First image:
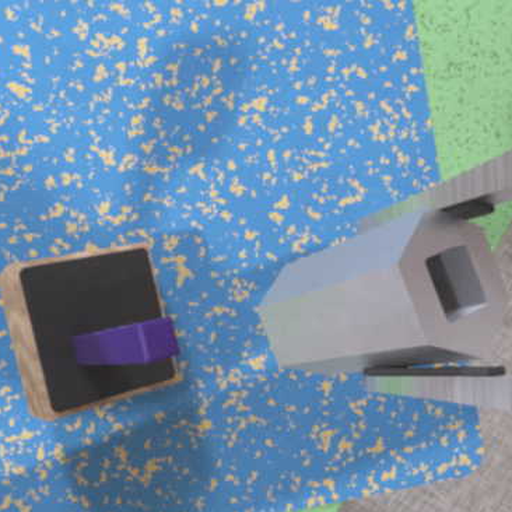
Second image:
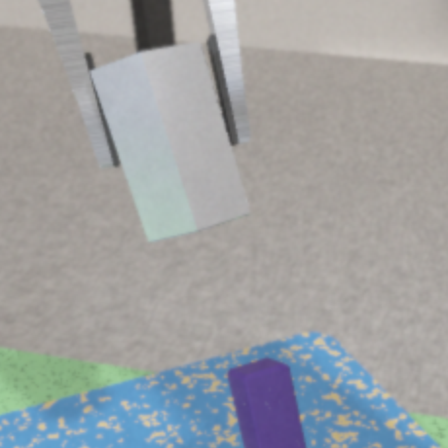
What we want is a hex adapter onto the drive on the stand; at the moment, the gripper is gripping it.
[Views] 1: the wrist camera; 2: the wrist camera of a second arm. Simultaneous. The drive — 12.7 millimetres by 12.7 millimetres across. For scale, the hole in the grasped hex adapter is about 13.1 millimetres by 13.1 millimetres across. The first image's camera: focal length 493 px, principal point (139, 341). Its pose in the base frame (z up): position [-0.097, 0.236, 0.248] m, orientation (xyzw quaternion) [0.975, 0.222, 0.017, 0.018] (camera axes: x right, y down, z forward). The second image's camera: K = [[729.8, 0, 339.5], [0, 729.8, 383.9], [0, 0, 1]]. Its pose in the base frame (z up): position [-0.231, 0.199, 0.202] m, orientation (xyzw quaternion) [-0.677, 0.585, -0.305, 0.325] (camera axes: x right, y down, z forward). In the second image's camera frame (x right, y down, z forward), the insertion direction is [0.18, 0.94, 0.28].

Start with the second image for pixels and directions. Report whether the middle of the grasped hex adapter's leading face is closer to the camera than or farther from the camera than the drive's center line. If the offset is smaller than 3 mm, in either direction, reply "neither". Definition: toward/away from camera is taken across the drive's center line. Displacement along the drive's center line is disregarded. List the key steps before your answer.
The second image: leading end at (201, 225), drive at (256, 365)
The first image: leading end at (304, 321), drive at (160, 339)
Let g be the gap along the axis, d the offset away from the second image's camera, and s the offset to the right in the second image
s ≈ -5.9 mm
In the second image it looks 40.2 mm out along the axis: 0.97 g + 0.24 d = 40.2
In the first image it looks 39.2 mm out along the axis: 0.46 g + 0.87 d - 0.2 s = 39.2
Solving: g = 35.2 mm, d = 25.1 mm
Answer: Farther
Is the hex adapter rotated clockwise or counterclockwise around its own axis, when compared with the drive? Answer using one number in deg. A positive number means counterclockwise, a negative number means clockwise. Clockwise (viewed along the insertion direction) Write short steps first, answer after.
Across its leading end, its midline runs from (152, 241) to (247, 210)
Matched to the drive, that would run from (150, 241) to (249, 210)
So it's rolled about 7° counterclockwise
Answer: +7
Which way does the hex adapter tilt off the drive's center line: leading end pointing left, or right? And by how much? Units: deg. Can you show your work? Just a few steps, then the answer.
Leading end at (201, 225)
30 mm back along its center line: (165, 110)
If it were straight, that would be at (174, 109)
The difference has a component of 9.6 px left
At about 3.92 px/mm, that's 9.6 / 3.92 = 2.4 mm
Its tail end leans asin(2.4 / 30) = 5° that way, so its leading end points right
Answer: 5° right
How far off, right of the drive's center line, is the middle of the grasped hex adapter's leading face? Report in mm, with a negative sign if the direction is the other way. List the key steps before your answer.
Leading end at (201, 225), drive at (256, 365)
Gap along the axis ≈ 35.2 mm
Pushed straight on, it lands at (230, 350)
Its miss has a component of 22.3 px left
Scale that way ≈ 3.76 px/mm
Offset = 22.3 / 3.76 = 5.9 mm
Answer: -5.9
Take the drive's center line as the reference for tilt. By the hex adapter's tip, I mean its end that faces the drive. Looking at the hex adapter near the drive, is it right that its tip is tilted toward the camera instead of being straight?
No
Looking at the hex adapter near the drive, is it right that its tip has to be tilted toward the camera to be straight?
Yes
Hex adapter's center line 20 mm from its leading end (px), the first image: (363, 306)
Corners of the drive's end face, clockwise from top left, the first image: (141, 326), (171, 319), (178, 351), (149, 360)
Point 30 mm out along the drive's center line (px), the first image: (212, 332)
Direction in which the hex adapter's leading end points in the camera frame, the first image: [-0.39, 0.14, 0.91]
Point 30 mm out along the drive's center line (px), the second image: (230, 247)
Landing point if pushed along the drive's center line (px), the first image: (229, 330)
